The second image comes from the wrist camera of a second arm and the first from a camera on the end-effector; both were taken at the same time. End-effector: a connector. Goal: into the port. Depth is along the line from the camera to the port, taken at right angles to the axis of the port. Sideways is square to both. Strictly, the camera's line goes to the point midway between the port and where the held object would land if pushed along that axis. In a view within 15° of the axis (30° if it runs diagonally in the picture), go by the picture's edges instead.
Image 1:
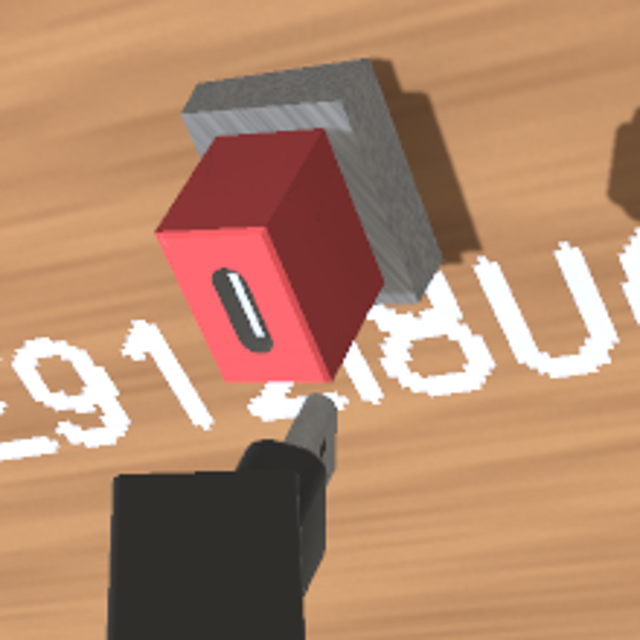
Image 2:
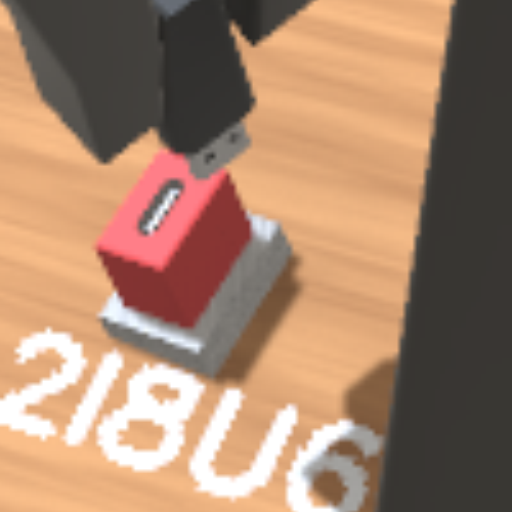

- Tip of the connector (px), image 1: [321, 432]
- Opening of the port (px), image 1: [242, 311]
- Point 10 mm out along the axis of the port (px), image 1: [194, 394]
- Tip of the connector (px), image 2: [221, 160]
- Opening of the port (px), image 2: [160, 206]
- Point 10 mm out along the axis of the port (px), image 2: [137, 156]
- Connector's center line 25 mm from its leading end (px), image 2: [170, 16]
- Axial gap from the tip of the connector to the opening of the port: 15 mm
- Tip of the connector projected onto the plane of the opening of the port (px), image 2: [253, 234]
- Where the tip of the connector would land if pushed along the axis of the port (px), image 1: [388, 303]

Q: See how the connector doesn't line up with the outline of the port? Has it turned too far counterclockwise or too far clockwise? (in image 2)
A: clockwise

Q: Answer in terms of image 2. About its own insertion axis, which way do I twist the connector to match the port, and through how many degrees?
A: Counterclockwise, through 20 degrees.

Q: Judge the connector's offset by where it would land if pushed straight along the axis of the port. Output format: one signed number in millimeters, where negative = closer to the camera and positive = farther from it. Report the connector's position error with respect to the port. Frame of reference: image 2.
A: -10

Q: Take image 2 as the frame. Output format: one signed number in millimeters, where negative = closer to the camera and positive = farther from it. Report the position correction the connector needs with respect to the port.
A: 10

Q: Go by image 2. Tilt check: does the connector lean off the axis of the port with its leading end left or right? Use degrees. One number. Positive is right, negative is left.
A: -2

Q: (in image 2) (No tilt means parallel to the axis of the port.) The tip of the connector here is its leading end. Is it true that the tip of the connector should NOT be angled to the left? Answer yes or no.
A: yes

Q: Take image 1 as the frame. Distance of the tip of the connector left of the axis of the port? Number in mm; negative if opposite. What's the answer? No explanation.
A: -10

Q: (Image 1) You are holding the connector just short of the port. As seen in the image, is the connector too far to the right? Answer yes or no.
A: Yes
